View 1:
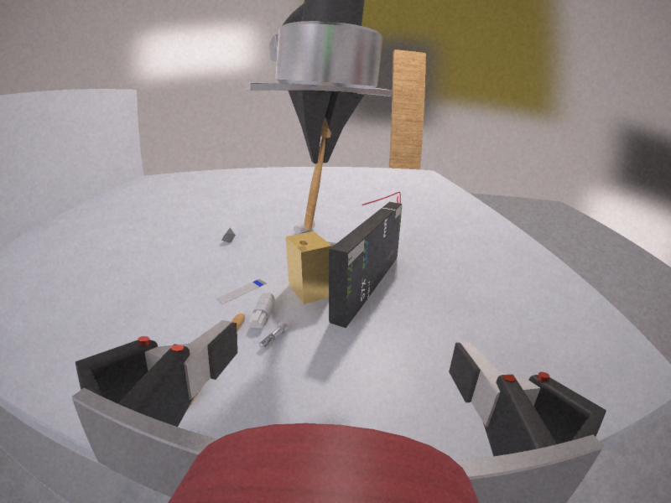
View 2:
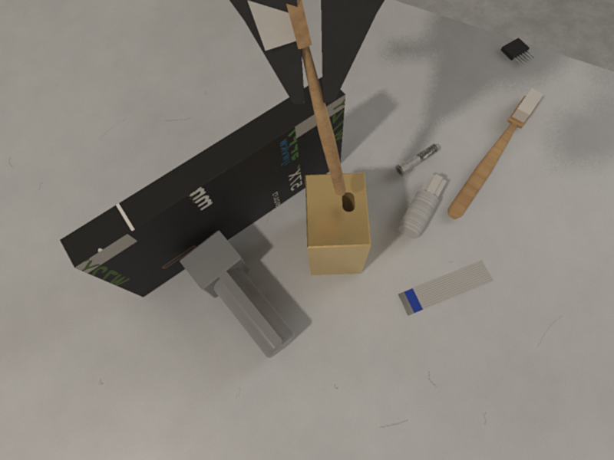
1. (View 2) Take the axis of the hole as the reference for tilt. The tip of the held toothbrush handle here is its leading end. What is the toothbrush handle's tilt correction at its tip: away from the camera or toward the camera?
The tip needs 4° away from the camera.
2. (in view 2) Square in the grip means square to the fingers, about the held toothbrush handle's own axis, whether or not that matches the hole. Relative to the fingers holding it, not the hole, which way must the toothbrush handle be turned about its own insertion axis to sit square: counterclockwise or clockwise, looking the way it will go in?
Clockwise
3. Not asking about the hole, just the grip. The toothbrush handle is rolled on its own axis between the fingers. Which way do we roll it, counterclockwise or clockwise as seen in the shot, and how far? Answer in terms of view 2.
Clockwise, 10°
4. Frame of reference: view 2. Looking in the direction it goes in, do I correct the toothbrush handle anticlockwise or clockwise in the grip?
clockwise
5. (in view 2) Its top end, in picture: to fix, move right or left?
right
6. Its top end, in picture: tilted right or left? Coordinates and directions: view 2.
left
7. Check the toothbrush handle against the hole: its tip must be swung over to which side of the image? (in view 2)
Left
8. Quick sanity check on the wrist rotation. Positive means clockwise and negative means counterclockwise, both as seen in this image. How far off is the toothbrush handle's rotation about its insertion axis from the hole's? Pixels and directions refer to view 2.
-10°
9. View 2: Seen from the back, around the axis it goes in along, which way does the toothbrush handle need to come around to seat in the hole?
Clockwise
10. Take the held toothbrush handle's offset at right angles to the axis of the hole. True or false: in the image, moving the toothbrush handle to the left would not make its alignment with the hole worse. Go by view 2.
False
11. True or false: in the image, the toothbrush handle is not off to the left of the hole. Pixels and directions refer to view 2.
False
